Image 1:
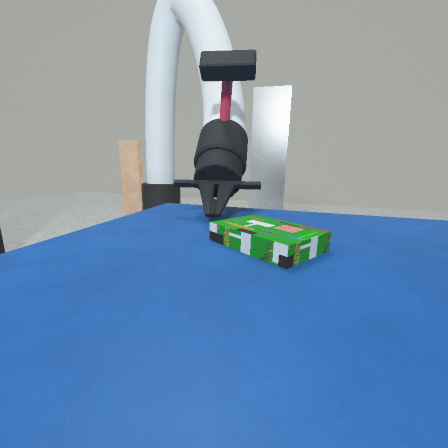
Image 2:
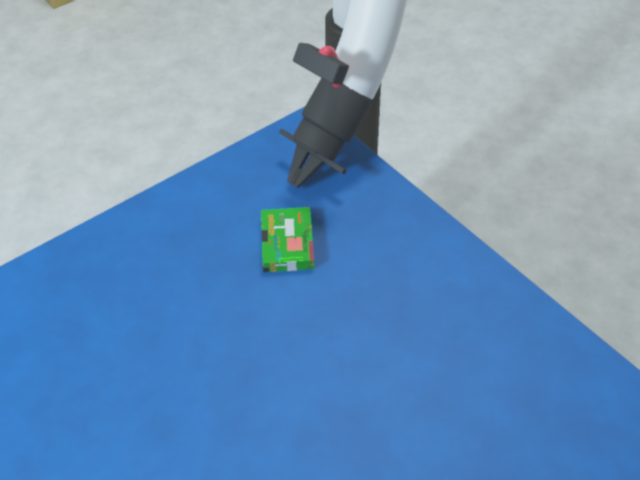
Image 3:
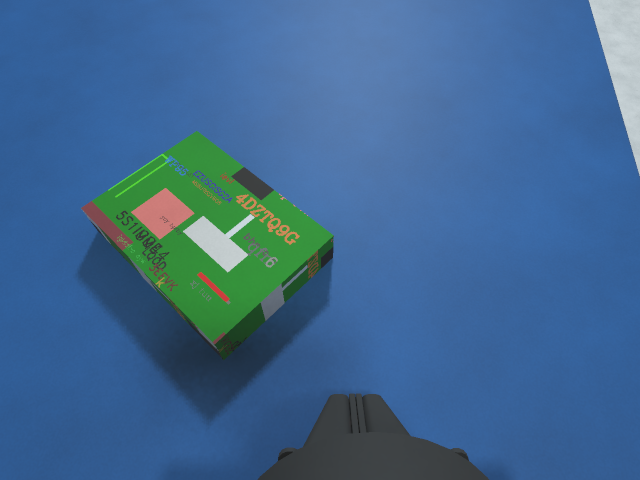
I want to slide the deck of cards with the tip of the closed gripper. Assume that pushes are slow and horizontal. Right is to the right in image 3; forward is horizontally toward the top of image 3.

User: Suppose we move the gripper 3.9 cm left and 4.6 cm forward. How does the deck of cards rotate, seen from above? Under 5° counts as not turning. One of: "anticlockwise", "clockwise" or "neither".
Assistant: neither
